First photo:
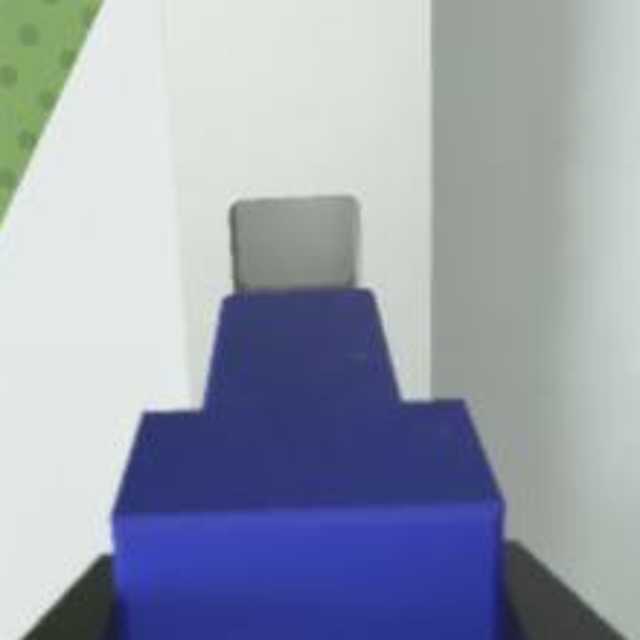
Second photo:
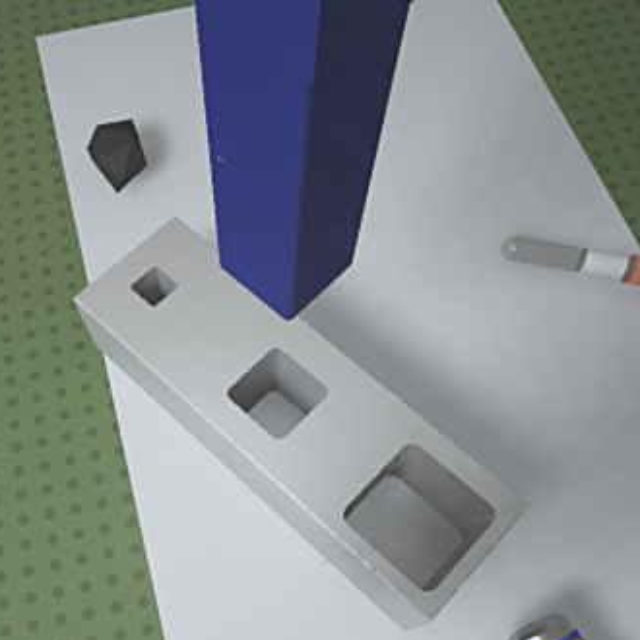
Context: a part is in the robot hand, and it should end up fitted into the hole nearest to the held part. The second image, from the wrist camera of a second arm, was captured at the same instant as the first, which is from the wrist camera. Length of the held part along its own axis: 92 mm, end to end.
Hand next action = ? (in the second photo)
It's lined up and straight, so slide it straight in.
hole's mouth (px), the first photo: (296,262)
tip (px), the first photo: (300,365)
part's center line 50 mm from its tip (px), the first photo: (304,495)
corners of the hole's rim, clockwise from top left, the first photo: (227,199), (360,193), (363,322), (234,328)
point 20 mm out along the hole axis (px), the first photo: (297,286)
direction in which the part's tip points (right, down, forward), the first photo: [0.05, -0.37, 0.93]
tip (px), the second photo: (286,263)
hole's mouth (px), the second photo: (277,392)
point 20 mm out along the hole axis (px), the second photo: (279,364)
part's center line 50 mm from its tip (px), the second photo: (299,60)
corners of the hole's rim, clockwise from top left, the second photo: (223,393), (276,344), (331,391), (279,443)
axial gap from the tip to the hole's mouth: 69 mm
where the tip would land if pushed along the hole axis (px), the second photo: (277,392)
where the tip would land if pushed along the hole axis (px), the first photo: (296,262)

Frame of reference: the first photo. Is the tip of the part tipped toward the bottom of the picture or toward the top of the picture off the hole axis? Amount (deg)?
0°

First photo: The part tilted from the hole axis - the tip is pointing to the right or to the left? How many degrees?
0°
